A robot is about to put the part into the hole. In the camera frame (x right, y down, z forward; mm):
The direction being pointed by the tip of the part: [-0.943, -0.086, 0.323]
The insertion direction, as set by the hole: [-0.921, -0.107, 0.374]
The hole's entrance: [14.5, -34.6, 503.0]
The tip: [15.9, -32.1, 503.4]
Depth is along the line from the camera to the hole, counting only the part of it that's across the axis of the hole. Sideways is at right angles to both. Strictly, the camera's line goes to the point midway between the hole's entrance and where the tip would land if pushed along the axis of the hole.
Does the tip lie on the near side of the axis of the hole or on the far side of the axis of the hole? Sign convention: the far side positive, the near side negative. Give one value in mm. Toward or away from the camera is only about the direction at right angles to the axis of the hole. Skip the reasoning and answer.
+0.8
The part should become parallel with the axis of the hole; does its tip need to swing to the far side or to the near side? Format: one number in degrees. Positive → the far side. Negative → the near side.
+3
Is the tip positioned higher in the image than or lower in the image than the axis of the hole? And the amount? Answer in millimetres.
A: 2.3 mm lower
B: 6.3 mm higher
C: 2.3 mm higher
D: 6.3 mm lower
A
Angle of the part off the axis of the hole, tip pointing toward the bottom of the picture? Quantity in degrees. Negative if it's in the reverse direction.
+1
